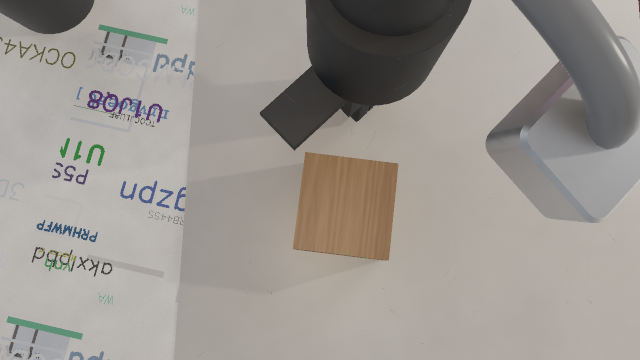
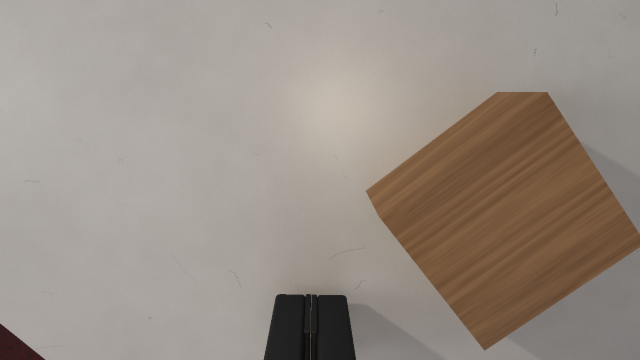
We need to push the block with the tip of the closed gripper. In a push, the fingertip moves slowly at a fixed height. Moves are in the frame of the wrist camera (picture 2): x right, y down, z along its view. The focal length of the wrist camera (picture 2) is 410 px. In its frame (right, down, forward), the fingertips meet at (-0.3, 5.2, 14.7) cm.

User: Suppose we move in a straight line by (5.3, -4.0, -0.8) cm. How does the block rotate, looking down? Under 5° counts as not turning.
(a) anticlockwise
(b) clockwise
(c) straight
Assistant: c
